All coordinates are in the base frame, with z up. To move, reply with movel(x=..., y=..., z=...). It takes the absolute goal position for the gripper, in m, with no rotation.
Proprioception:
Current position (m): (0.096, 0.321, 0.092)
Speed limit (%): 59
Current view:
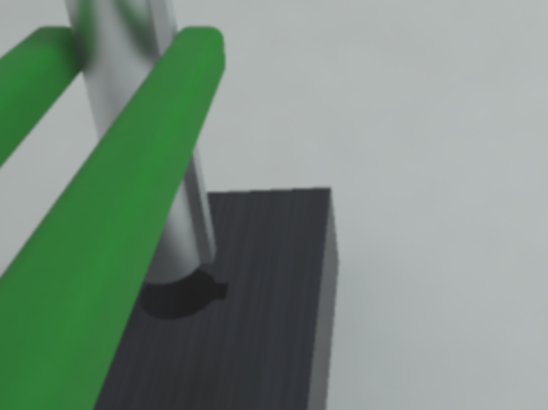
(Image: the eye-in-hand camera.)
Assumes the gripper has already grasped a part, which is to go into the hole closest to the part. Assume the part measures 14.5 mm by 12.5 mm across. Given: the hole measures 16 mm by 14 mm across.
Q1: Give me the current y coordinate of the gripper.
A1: 0.321

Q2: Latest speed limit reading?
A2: 59%

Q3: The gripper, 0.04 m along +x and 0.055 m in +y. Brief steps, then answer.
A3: Now at (0.096, 0.321, 0.092)
Move by (0.040, 0.055, 0.000)
x: 0.096 + 0.040 = 0.136
y: 0.321 + 0.055 = 0.376
z: 0.092 + 0.000 = 0.092
Answer: movel(x=0.136, y=0.376, z=0.092)
